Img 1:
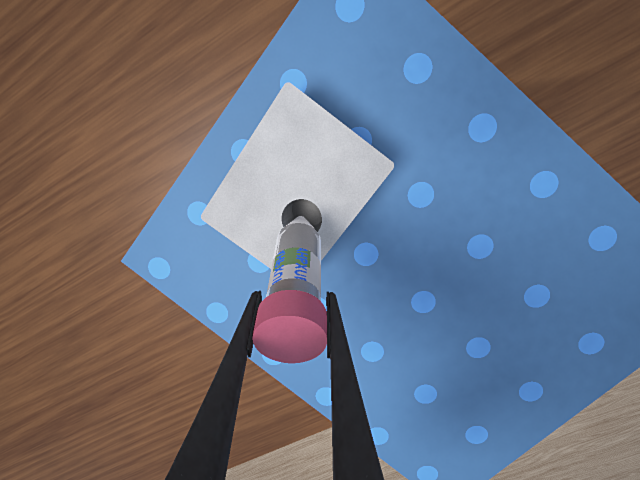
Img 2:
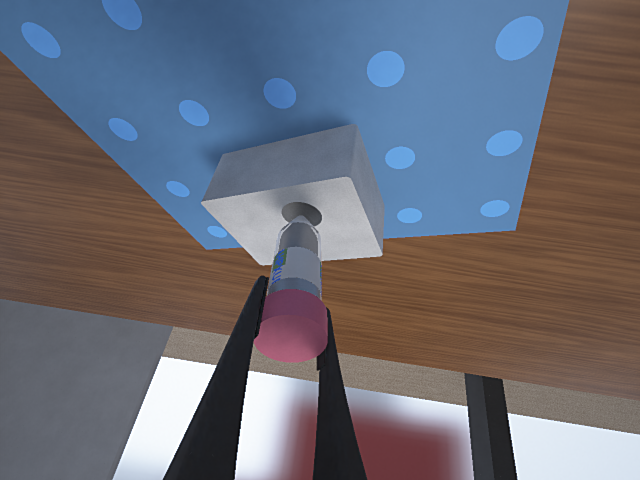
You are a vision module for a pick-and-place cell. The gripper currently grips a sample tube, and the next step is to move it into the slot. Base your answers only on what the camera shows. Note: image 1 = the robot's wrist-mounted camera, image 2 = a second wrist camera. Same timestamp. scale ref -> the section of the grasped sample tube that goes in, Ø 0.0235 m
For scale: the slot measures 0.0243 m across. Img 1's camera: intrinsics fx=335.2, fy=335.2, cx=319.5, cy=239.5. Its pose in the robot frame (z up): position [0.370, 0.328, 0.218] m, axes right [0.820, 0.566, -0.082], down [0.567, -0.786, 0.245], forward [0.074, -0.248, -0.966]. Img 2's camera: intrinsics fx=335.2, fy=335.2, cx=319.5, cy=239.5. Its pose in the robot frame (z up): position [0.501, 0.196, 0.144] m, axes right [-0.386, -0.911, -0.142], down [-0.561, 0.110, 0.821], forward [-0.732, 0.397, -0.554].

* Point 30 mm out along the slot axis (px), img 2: (292, 258)
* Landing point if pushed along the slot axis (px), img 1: (301, 219)
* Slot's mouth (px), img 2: (301, 215)
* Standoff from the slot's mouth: 3 mm
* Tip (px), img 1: (300, 220)

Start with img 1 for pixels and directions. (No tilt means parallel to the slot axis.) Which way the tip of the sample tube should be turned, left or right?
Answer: It should be turned to the right.

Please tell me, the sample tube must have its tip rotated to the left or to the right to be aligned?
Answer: To the right.
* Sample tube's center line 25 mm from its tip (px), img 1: (298, 245)
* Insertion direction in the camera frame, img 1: [0.08, -0.25, 0.97]
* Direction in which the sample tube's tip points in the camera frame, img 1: [0.00, -0.58, 0.81]
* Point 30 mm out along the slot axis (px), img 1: (293, 230)
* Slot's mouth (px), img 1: (301, 219)

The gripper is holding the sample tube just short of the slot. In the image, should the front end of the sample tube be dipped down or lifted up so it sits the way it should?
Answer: down
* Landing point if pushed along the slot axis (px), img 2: (301, 215)
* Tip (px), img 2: (301, 219)

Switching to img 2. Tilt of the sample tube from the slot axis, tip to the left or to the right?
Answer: Left
